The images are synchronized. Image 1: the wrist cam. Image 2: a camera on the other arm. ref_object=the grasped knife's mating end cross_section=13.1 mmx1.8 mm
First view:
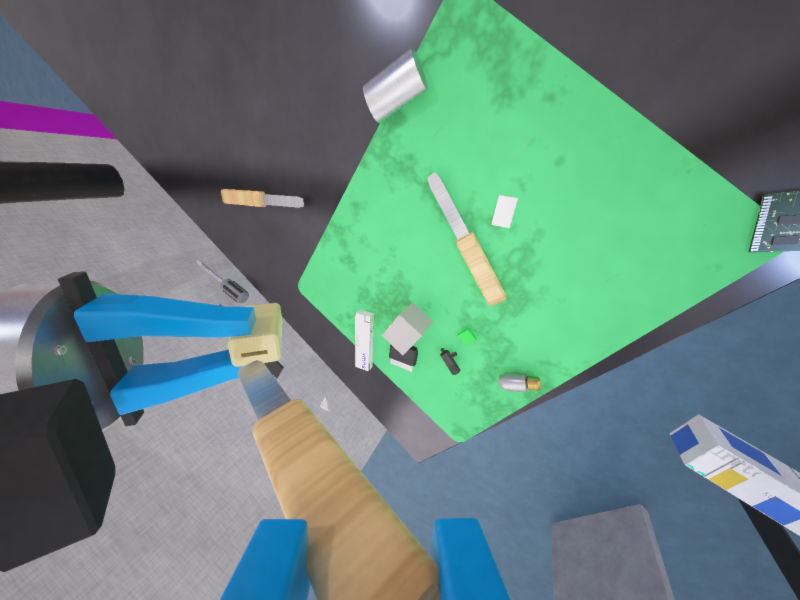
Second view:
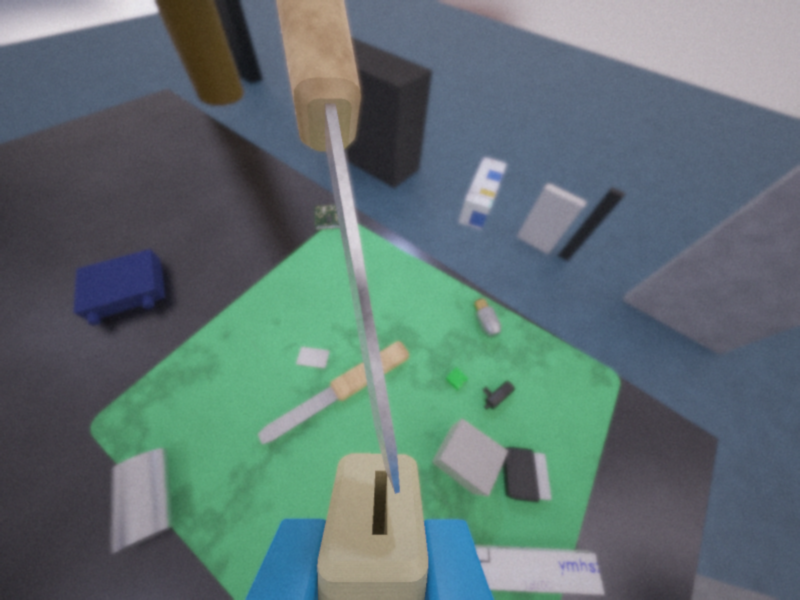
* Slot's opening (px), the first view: (254, 353)
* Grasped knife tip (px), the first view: (248, 364)
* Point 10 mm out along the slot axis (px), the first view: (252, 363)
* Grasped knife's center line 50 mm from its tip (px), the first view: (269, 400)
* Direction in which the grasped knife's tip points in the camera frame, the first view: [-0.59, -0.13, 0.80]
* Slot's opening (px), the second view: (380, 499)
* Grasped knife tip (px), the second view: (392, 479)
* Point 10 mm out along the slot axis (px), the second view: (382, 457)
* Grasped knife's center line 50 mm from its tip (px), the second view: (345, 217)
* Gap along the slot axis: 7.5 mm
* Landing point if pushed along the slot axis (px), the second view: (390, 511)
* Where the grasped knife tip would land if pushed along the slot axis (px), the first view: (250, 357)

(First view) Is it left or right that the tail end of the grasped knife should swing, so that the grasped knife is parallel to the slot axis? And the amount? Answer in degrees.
Left, 12.5°

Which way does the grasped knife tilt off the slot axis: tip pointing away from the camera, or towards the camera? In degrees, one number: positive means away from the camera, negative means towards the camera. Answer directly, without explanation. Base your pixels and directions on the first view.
17.9

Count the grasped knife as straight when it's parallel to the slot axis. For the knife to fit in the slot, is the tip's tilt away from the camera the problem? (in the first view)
Yes

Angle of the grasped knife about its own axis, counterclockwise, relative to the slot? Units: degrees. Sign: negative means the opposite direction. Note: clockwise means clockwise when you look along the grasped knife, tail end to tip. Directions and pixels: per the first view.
12.8

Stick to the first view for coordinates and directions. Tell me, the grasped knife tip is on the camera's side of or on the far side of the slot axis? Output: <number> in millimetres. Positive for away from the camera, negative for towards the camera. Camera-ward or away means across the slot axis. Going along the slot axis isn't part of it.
2.6

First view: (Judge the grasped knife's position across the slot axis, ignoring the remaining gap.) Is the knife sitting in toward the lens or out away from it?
out
